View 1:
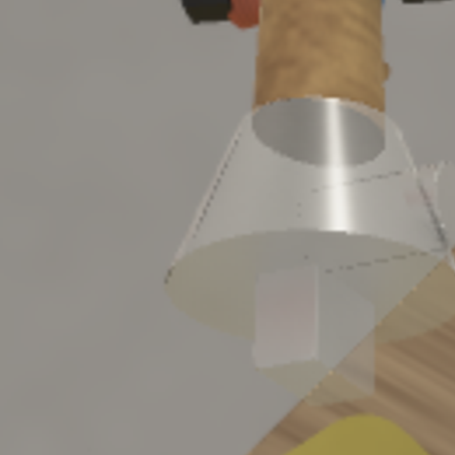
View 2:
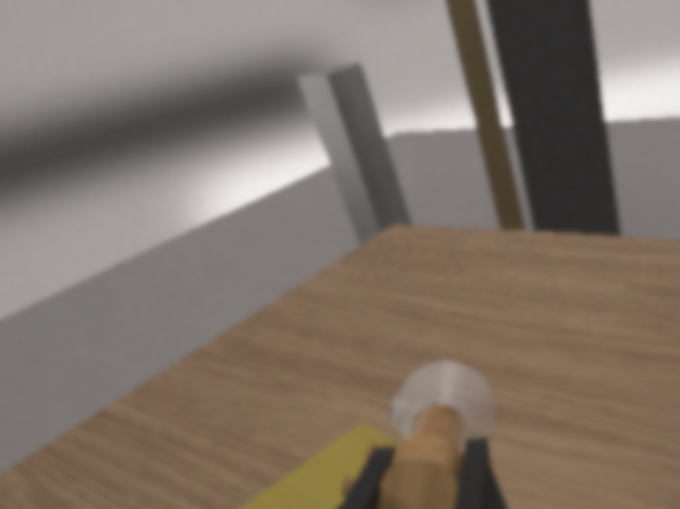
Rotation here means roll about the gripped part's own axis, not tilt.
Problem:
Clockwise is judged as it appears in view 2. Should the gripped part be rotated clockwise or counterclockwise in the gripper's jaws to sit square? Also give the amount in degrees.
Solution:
16 deg counterclockwise

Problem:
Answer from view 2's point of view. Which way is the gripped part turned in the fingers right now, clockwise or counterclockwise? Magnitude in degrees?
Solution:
16 deg clockwise

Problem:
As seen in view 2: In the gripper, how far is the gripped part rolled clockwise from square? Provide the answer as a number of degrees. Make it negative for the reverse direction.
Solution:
+16

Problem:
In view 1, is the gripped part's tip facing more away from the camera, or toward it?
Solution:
Toward
